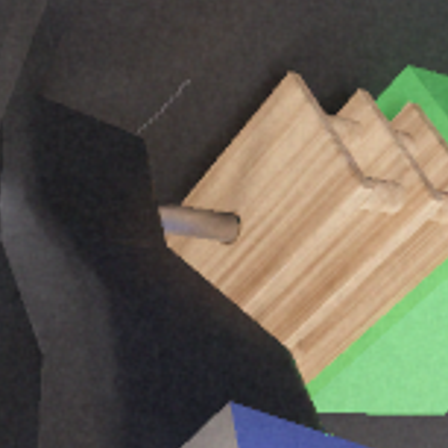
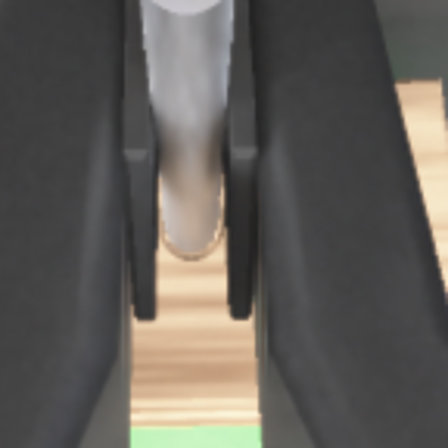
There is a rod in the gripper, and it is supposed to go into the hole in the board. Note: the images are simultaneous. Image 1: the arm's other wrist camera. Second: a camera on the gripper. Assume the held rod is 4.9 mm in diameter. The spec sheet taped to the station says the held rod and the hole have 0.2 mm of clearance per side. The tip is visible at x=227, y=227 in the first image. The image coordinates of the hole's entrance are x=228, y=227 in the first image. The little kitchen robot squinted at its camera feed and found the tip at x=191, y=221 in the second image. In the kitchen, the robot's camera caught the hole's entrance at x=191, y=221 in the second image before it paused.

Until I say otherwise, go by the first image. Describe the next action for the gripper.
It's lined up and straight, so push it straight in.
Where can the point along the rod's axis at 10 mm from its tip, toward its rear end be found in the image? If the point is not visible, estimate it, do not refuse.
x=181, y=220
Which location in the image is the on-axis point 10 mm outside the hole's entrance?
x=181, y=220
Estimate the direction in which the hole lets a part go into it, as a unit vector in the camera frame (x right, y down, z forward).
[0.85, 0.12, 0.51]
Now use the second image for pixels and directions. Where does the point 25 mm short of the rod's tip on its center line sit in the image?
x=190, y=160
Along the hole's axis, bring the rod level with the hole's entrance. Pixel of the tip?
x=191, y=221
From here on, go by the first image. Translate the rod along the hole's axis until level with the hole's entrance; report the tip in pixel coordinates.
x=228, y=227
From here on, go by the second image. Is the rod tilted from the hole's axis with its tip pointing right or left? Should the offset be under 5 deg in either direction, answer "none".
none
